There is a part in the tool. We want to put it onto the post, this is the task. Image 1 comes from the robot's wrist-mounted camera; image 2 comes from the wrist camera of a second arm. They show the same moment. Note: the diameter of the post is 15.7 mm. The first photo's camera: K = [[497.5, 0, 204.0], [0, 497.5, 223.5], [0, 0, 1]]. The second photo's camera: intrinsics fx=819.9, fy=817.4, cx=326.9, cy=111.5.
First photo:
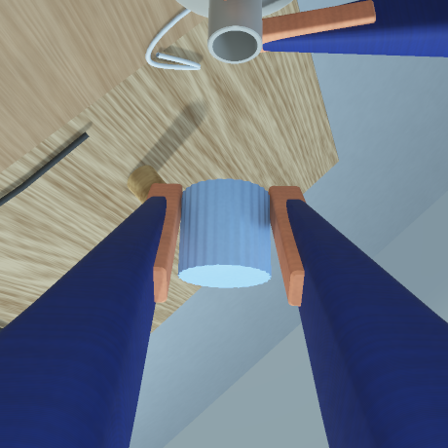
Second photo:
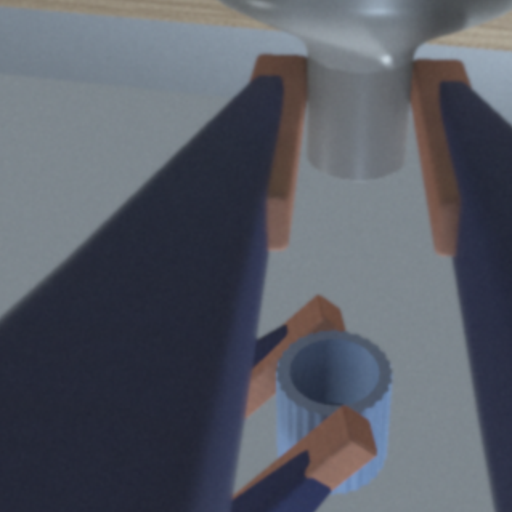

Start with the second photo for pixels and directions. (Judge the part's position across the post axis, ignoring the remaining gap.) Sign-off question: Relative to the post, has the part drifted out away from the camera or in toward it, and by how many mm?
Out away from the camera, 1.7 mm

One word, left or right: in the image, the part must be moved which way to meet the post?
right

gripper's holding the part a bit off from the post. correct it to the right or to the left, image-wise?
to the right

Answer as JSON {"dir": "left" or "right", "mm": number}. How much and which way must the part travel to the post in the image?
{"dir": "right", "mm": 2.3}
